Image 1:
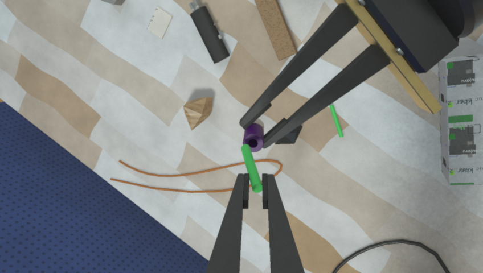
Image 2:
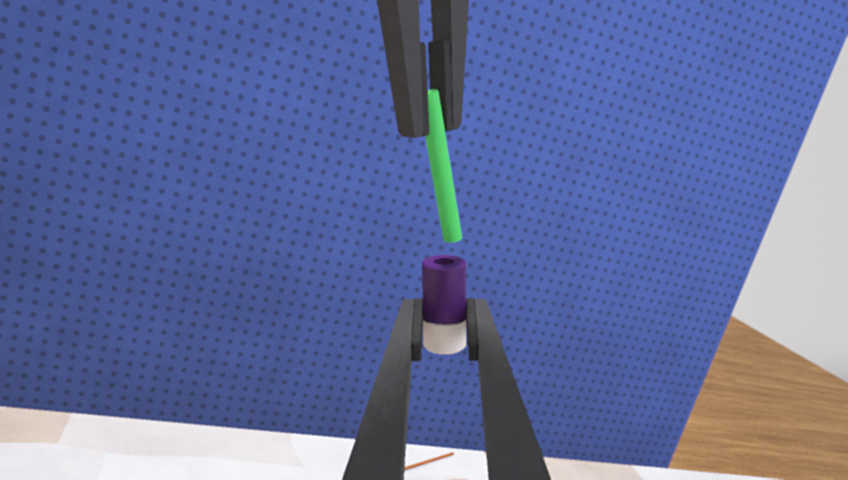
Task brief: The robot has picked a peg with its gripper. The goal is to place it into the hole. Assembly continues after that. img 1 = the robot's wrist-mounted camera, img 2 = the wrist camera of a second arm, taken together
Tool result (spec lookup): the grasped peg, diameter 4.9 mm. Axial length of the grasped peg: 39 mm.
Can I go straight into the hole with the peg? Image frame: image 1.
No. Tilt the peg's rear end 12° left, pivoting on its leading end. Move the peg 3.8 mm right and 0.8 mm closer to the camera. Then guide it straight in.
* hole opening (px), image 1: [253, 143]
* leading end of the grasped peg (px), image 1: [245, 148]
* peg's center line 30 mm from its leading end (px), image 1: [254, 177]
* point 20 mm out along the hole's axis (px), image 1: [251, 161]
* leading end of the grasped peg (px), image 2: [452, 238]
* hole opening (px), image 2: [443, 261]
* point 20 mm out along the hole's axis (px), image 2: [443, 186]
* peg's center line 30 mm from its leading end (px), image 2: [433, 127]
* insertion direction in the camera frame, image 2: [0.02, 0.96, 0.29]
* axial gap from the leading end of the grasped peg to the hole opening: 5.3 mm
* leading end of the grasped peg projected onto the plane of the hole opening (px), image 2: [452, 257]
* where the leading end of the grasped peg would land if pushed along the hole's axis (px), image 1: [246, 144]
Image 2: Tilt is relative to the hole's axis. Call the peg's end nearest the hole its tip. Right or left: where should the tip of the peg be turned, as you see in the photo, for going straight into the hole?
left
